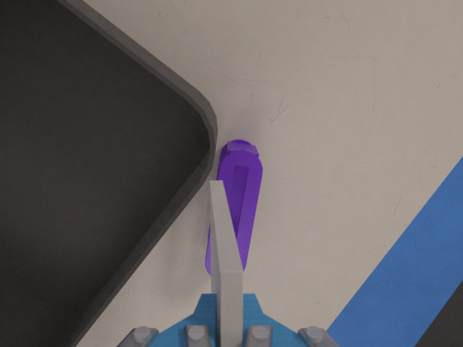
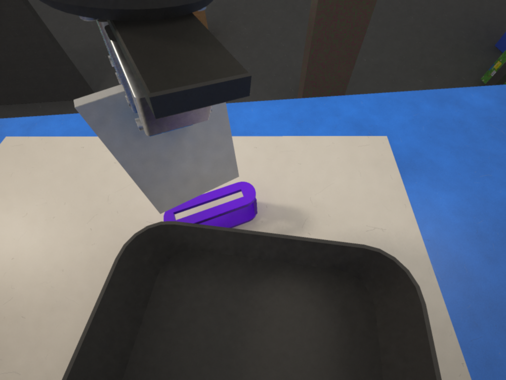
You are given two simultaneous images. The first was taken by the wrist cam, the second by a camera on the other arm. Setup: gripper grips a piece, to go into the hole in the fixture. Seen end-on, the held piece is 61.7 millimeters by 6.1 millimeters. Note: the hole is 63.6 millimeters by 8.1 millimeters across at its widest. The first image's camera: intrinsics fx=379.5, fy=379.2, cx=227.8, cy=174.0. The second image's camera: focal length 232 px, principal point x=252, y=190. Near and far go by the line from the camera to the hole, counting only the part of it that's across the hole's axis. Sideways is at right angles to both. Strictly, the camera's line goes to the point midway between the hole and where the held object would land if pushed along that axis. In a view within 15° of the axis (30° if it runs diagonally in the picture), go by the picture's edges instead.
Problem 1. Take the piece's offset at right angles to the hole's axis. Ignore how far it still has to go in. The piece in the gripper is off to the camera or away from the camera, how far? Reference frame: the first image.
To the camera, 2.9 mm.
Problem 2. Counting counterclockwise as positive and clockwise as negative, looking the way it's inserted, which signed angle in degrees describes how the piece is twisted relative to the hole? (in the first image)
9°
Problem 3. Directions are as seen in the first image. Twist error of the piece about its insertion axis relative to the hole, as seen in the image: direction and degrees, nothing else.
counterclockwise 9°
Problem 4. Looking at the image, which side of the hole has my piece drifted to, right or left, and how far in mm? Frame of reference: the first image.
Left, 9.4 mm
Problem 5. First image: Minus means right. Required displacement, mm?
-9.4 mm
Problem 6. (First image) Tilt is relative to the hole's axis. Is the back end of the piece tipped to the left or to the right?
right
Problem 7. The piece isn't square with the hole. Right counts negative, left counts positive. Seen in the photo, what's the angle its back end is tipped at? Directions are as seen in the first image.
-4°
